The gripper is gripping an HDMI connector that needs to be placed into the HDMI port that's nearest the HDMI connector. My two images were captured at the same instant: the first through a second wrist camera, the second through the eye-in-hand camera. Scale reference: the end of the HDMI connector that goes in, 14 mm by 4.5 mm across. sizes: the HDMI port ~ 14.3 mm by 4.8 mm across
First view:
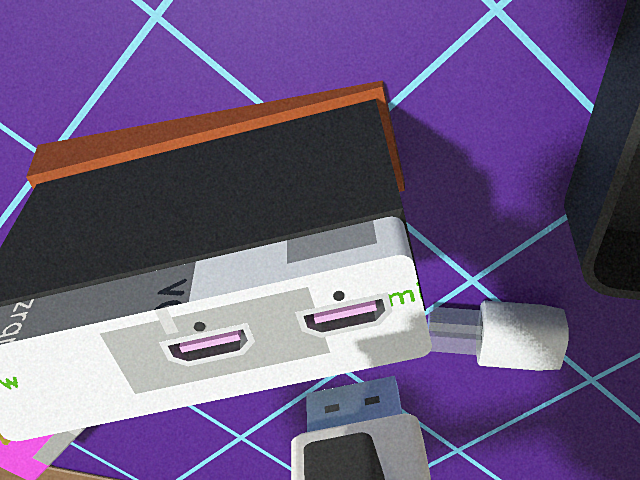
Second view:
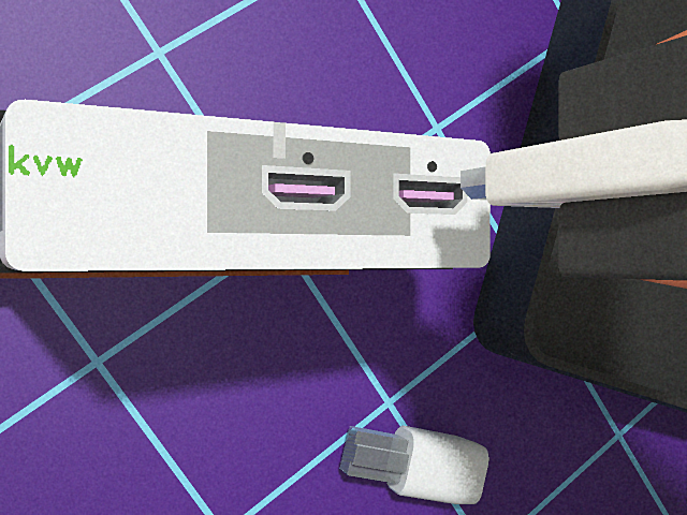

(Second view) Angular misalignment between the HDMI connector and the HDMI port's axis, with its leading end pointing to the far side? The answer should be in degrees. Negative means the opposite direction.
0
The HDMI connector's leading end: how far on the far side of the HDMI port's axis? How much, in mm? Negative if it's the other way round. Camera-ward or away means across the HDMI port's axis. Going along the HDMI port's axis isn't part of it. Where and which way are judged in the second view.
0.0
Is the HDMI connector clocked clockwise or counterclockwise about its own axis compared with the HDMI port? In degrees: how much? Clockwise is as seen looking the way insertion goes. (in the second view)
0°
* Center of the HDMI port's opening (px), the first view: x=345, y=317
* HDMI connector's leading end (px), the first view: x=353, y=393
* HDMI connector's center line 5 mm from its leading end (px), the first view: x=355, y=418
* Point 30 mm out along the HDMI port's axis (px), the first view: x=359, y=456
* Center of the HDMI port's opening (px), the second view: x=431, y=194
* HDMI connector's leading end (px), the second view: x=494, y=186
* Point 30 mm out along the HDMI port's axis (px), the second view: x=545, y=180
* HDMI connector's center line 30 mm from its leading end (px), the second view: x=642, y=168
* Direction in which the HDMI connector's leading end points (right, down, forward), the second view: [-0.46, 0.00, 0.89]
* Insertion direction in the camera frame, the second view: [-0.47, 0.00, 0.88]
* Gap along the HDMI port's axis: 18.0 mm
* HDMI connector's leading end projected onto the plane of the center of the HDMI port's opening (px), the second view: x=431, y=194
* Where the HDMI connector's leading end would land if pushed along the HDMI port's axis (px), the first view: x=345, y=317
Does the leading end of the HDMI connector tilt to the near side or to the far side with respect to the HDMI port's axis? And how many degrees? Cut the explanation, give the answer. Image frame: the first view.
0°
